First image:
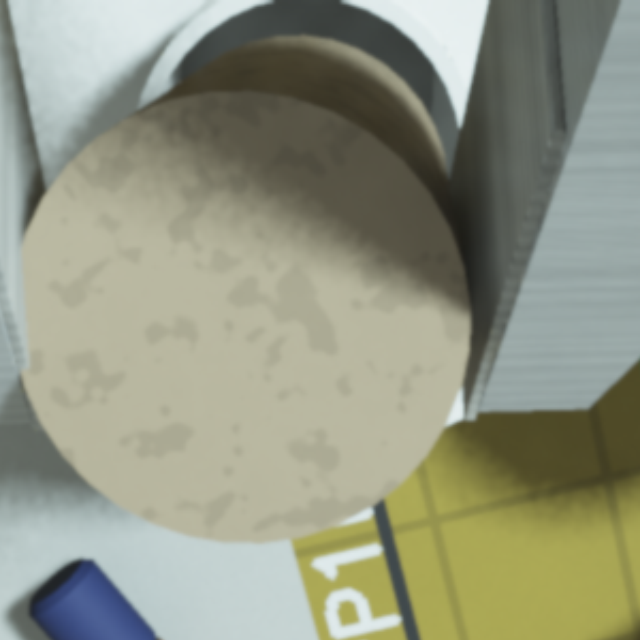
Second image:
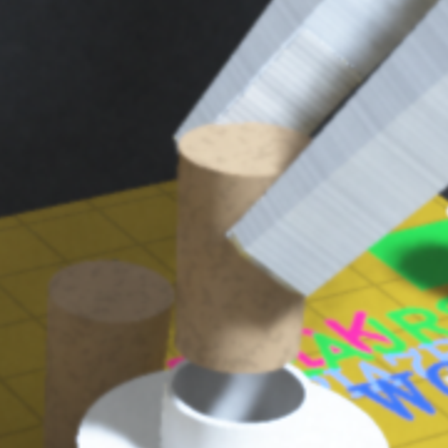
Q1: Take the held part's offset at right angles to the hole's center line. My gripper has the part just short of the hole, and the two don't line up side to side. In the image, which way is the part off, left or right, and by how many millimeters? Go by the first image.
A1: Left, 0.7 mm
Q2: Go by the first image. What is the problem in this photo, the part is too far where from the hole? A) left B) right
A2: A
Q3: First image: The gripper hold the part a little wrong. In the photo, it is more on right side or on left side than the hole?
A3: Left side
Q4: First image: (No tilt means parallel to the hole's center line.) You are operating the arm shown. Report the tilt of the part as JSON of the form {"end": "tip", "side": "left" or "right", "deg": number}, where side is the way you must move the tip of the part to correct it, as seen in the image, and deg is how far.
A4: {"end": "tip", "side": "left", "deg": 4.1}
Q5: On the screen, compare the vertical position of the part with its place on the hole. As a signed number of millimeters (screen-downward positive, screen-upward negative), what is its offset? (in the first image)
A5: +1.0 mm
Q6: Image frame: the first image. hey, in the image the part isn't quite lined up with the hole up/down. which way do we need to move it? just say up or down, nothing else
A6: up
